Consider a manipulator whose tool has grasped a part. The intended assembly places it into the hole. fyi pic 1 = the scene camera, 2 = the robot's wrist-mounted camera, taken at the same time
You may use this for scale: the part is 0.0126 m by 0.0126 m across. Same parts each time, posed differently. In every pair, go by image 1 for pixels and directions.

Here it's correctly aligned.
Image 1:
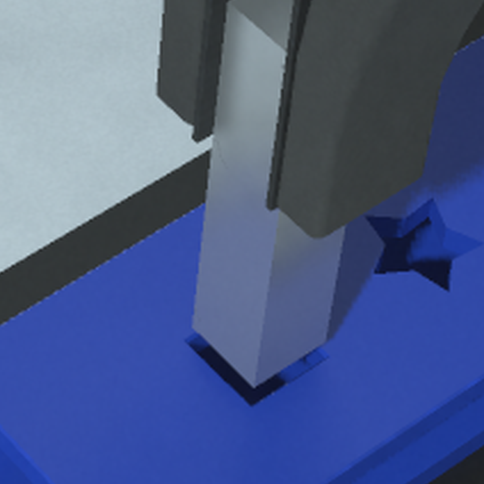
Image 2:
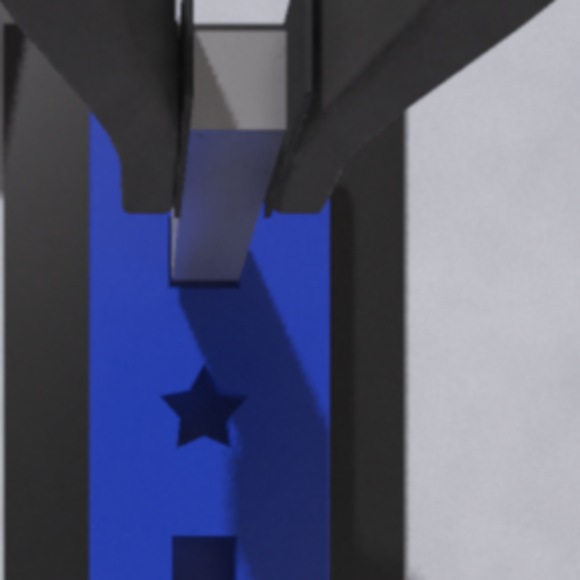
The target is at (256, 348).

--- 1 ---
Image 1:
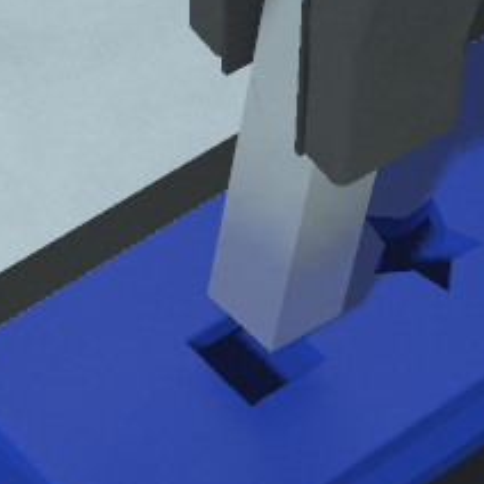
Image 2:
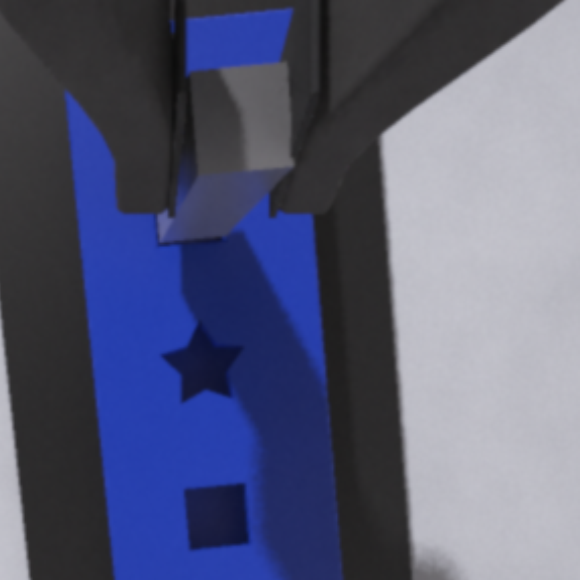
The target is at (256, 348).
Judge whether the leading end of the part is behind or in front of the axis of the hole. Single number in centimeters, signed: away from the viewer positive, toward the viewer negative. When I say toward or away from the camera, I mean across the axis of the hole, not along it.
0.1
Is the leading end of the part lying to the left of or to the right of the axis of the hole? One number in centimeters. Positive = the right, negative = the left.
0.1
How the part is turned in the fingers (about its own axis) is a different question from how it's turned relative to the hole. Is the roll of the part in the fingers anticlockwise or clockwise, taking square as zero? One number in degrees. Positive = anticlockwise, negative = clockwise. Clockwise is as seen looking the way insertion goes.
6
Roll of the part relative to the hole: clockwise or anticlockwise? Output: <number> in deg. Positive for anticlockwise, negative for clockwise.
0
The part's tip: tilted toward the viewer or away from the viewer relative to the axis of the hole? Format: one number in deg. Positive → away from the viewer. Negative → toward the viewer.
-7
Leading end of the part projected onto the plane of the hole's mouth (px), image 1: (268, 345)

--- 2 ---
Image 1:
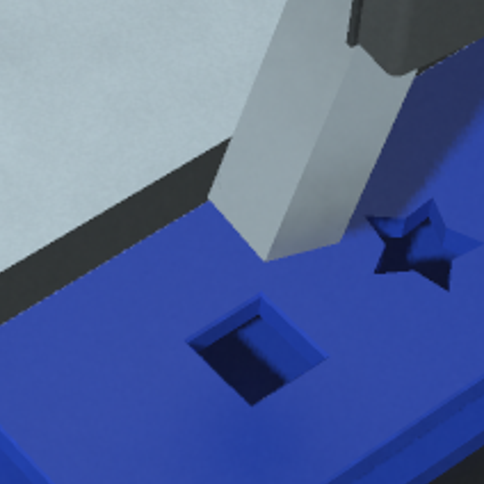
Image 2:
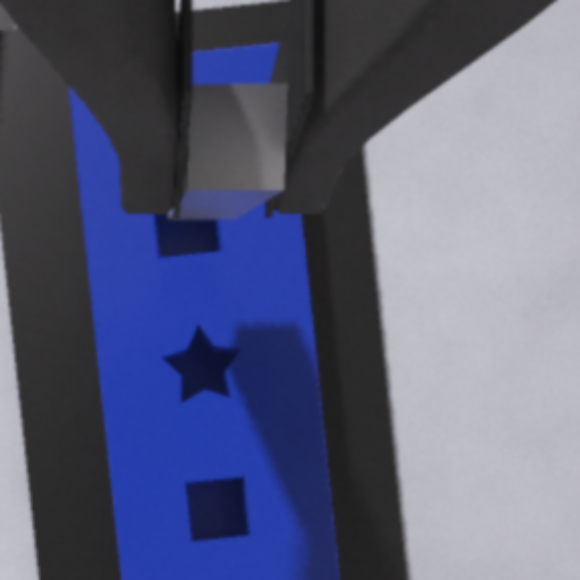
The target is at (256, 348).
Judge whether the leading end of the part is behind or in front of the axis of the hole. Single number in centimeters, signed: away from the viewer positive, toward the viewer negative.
0.2
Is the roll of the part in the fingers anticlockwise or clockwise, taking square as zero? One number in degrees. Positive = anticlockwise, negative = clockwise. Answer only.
0
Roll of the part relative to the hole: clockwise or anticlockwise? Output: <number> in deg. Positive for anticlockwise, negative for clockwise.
-6
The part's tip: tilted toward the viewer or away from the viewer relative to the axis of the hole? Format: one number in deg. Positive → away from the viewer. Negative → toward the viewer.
-12
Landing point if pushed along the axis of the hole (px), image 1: (257, 336)

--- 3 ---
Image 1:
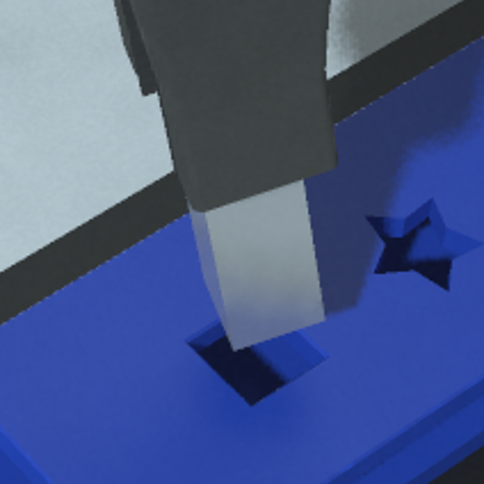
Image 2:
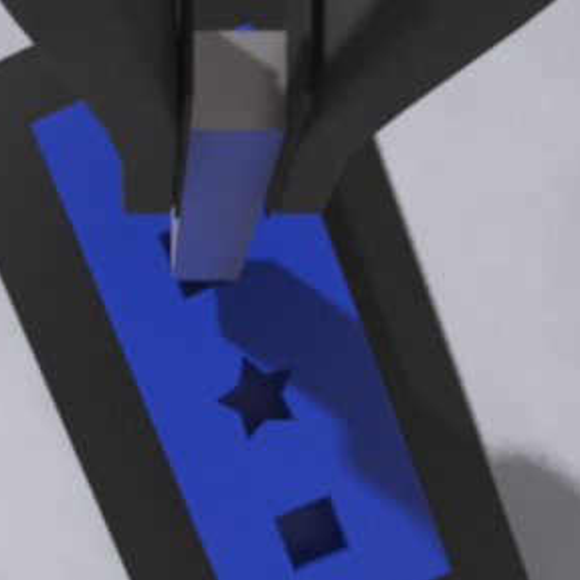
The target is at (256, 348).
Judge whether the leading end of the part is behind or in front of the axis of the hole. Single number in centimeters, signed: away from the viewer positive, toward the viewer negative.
0.0
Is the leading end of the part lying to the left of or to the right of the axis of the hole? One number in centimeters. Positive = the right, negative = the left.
0.0
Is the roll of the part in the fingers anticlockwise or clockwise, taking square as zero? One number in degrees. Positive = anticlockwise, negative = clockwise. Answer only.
0
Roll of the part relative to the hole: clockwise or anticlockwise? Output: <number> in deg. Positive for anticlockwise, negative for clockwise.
-23
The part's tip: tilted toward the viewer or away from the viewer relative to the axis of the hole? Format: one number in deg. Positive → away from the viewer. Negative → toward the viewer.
3
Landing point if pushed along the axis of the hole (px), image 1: (257, 348)

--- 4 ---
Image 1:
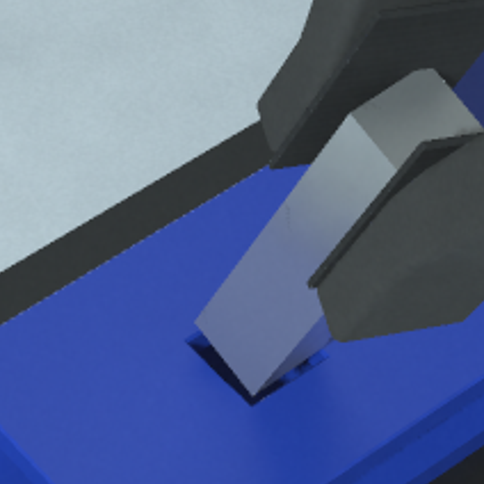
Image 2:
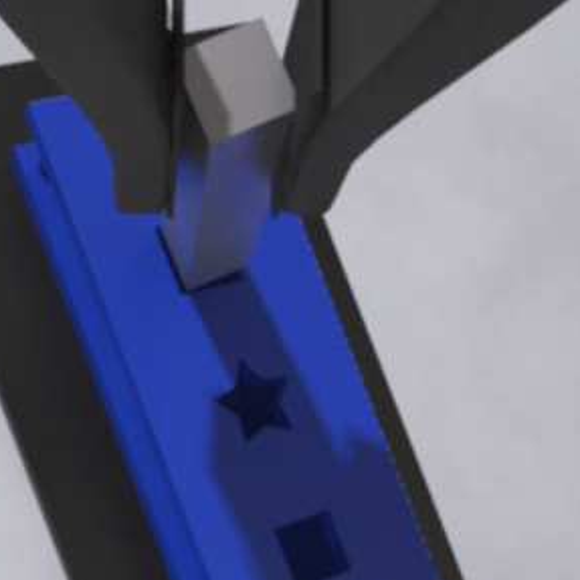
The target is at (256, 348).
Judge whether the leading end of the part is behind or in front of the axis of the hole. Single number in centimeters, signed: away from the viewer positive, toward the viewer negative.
0.0
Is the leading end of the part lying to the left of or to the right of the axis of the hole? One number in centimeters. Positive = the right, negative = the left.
0.0
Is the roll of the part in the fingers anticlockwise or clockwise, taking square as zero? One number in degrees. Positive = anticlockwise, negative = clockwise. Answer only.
23
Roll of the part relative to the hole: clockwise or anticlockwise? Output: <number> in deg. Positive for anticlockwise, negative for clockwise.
2
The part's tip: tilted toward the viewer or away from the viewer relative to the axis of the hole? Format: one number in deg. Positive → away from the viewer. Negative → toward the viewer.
13
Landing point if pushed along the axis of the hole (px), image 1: (256, 348)

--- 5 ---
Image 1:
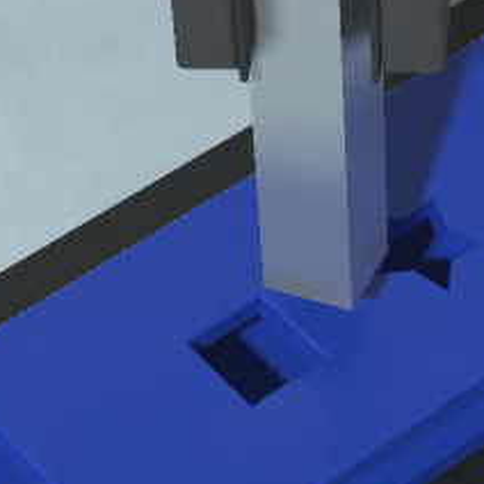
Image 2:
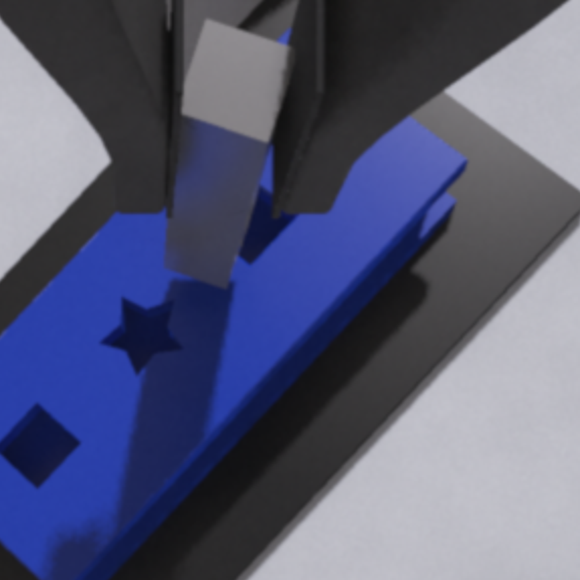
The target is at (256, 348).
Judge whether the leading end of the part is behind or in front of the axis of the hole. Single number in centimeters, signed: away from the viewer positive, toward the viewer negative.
0.9
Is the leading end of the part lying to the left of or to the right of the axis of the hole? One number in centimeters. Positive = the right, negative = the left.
0.7
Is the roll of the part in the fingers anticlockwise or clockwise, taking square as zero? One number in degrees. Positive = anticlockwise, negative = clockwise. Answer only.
-19
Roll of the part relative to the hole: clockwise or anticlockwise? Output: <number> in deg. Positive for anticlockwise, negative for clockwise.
25
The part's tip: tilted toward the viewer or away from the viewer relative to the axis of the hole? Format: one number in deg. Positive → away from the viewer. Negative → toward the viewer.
-8
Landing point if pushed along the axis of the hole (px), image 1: (320, 304)
